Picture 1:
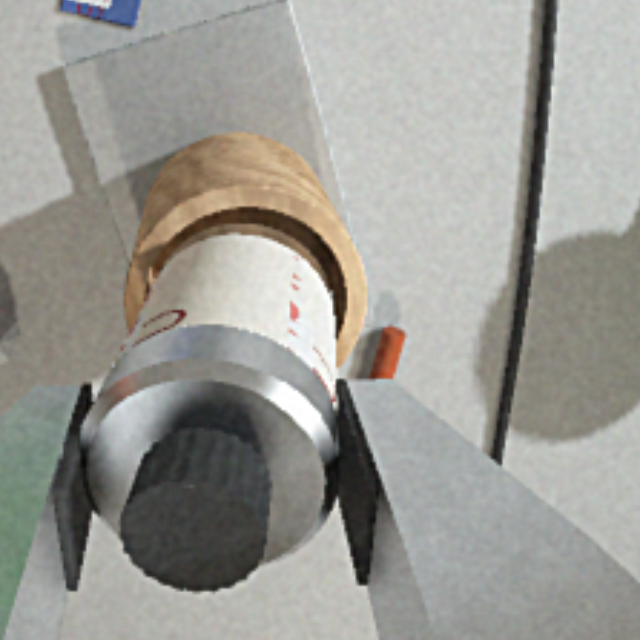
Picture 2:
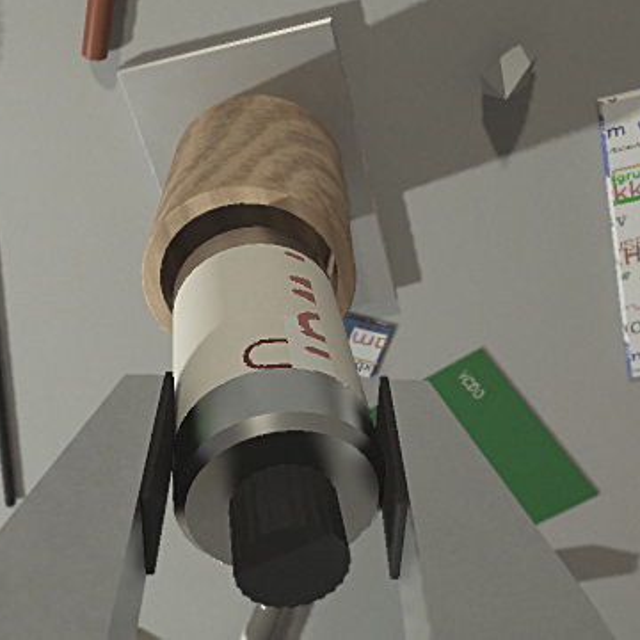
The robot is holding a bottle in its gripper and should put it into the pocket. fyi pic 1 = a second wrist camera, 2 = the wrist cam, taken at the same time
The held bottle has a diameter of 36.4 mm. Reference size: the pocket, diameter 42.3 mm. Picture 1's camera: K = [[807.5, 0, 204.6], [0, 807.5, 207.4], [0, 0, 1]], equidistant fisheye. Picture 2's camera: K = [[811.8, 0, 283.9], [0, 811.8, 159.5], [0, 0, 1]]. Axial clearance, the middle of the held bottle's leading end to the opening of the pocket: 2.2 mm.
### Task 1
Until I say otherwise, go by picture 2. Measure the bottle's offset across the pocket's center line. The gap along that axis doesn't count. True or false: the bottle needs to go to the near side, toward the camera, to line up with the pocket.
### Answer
True

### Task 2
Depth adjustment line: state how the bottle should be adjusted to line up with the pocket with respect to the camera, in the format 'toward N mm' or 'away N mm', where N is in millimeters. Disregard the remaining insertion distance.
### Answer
toward 1 mm

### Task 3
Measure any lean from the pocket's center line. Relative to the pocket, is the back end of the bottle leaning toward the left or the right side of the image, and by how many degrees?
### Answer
Toward the right side, 7 degrees

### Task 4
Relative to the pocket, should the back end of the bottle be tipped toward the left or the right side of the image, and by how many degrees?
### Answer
Toward the left side, 7 degrees
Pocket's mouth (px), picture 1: (246,305)
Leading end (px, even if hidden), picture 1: (243,305)
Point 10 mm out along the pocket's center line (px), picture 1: (248,324)
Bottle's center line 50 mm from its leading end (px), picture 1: (214,436)
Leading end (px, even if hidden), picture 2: (251,289)
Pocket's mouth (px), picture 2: (249,281)
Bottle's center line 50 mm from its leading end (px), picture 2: (275,449)
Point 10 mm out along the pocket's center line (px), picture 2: (247,306)
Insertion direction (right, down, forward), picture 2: [0.01, -0.43, 0.90]
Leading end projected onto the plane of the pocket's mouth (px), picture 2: (252,284)
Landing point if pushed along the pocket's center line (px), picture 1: (242,301)

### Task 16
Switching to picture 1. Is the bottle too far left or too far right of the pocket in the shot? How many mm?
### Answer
Left, 1 mm

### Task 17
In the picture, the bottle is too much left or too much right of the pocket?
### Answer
Too much left

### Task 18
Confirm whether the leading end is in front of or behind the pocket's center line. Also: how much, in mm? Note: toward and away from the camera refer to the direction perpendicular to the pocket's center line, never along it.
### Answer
In front, 1 mm

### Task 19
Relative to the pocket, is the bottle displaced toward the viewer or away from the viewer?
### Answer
Toward the viewer
